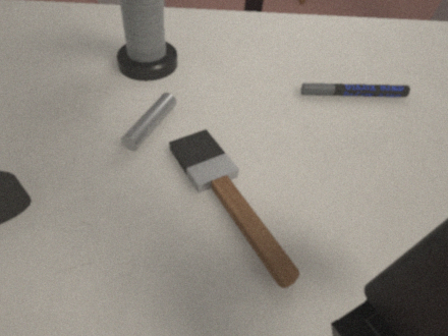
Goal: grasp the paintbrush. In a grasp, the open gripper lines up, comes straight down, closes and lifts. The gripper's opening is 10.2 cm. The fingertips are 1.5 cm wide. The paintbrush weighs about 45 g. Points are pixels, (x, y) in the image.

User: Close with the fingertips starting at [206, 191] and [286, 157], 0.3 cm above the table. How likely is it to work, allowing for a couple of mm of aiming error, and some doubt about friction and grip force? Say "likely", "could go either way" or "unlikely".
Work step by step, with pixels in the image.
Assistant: Way in: a finger hits the paintbrush at [200, 181].
Answer: unlikely
